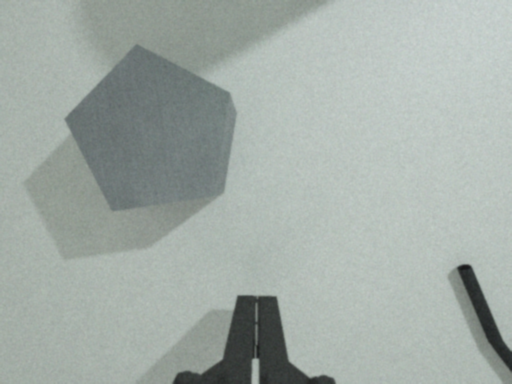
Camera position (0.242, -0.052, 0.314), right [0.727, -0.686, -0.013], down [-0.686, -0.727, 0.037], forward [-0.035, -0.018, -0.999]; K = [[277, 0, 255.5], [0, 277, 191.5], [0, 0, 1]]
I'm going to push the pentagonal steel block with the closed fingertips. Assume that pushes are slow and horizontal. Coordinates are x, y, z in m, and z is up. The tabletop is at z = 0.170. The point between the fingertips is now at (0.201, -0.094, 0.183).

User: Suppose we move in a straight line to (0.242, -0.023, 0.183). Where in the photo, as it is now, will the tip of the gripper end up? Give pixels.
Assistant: (216, 135)

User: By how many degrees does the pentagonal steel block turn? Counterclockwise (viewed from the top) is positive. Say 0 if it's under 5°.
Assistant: 30

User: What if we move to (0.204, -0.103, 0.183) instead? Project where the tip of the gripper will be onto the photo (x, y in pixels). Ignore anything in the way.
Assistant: (274, 312)
